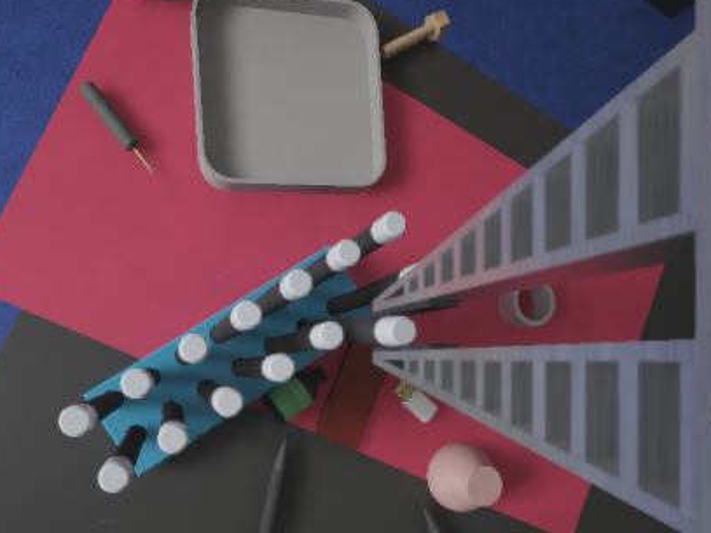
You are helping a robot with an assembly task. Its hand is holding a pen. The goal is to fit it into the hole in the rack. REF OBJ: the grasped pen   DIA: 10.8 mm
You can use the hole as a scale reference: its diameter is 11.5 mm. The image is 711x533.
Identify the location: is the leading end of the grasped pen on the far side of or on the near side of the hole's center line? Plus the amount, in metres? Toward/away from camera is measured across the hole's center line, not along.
near side, 0.004 m
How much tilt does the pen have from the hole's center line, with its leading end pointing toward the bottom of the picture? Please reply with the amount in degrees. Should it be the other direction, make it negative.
-5
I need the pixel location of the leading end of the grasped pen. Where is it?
[301, 328]
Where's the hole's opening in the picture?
[305, 326]
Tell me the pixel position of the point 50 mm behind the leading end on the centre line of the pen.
[327, 329]
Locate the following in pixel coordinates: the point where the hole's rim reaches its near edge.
[296, 329]
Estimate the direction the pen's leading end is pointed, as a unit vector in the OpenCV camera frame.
[-0.24, -0.07, 0.97]
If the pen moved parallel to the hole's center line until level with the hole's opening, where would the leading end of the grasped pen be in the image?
[298, 329]
